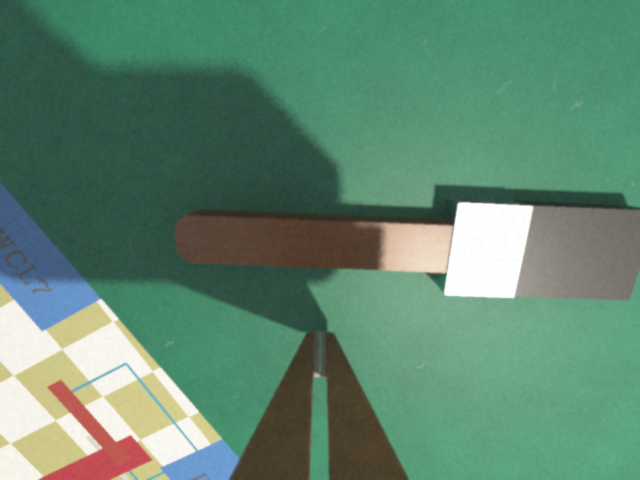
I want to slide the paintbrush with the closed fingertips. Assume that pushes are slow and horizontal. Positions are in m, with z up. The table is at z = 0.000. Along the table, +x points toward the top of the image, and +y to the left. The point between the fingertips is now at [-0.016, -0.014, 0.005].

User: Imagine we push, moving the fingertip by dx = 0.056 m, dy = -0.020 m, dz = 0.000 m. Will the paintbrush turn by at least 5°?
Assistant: Yes

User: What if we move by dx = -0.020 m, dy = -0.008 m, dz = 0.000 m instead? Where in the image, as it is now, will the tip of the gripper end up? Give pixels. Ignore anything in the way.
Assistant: [339, 377]

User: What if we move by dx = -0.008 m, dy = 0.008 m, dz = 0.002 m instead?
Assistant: [301, 357]

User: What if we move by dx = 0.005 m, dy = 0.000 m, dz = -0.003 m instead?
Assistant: [320, 322]
